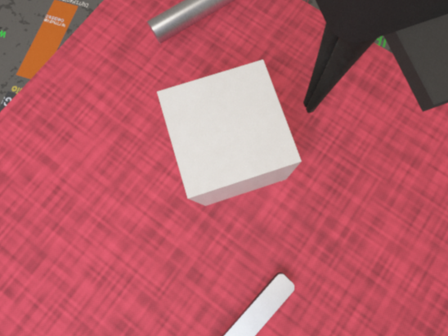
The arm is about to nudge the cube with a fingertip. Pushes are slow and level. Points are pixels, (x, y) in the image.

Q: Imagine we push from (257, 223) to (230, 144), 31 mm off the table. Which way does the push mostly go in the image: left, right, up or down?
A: up

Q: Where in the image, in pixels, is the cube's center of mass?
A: (230, 141)

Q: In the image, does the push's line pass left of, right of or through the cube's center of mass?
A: Through it

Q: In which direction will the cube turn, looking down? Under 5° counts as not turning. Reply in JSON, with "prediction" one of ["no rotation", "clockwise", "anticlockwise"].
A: {"prediction": "no rotation"}
